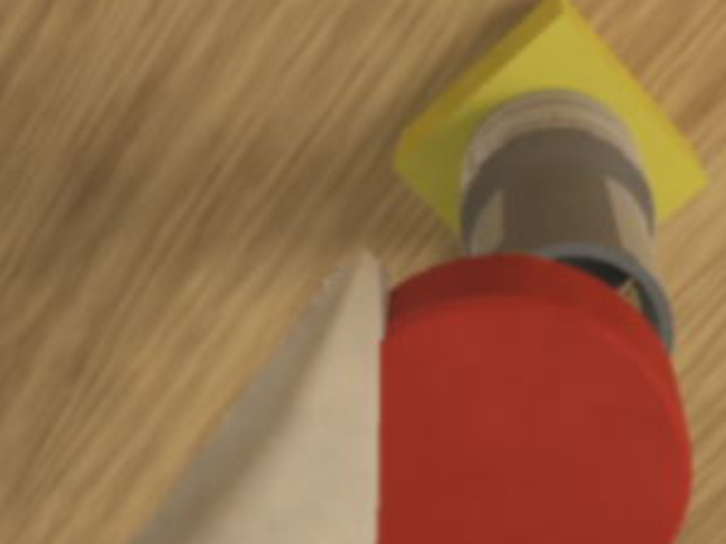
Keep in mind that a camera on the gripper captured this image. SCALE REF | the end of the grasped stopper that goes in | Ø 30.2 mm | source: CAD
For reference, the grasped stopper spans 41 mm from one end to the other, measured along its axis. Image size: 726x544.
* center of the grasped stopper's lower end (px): [511, 333]
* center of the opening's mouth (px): [571, 338]
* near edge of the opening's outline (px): [565, 256]
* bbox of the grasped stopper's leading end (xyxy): [425, 250, 599, 411]
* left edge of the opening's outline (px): [482, 346]
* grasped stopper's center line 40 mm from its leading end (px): [497, 474]
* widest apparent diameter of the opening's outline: 179 px
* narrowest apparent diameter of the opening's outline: 159 px
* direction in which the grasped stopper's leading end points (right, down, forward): [0.08, -0.42, 0.90]
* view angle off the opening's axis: 26 deg
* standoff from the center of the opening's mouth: 32.6 mm
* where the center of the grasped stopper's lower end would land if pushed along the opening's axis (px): [509, 247]
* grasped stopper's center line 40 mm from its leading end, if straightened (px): [515, 491]

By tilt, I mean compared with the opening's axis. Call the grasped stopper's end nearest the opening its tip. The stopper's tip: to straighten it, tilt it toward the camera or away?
Toward, by 3°.

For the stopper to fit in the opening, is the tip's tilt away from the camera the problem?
Yes

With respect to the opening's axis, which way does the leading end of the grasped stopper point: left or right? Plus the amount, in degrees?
right, 3 deg

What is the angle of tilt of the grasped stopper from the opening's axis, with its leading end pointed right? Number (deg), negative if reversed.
+3

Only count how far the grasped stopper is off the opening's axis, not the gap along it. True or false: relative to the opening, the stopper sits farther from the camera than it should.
False

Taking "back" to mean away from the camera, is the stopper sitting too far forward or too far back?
too far forward
